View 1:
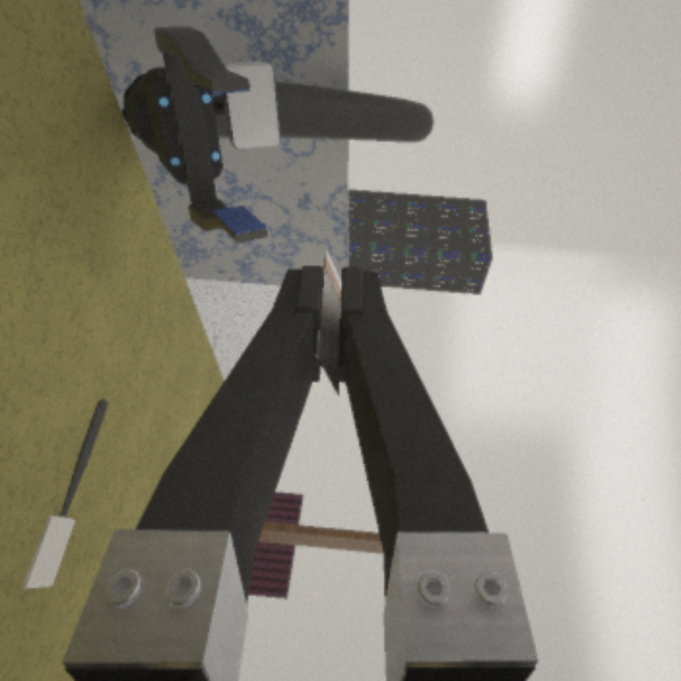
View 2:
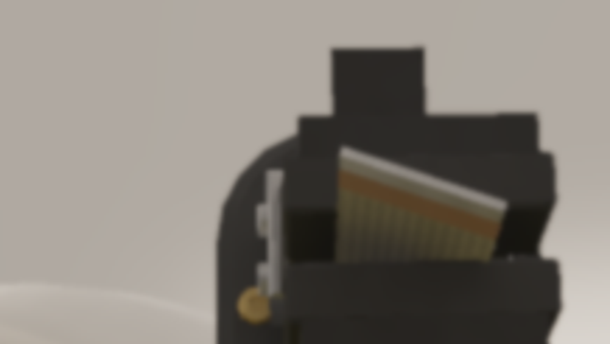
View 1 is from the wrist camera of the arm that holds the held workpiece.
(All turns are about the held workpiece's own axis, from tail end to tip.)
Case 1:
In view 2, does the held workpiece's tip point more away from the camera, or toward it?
Toward
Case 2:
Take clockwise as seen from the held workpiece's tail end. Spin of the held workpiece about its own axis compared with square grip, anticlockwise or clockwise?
Anticlockwise
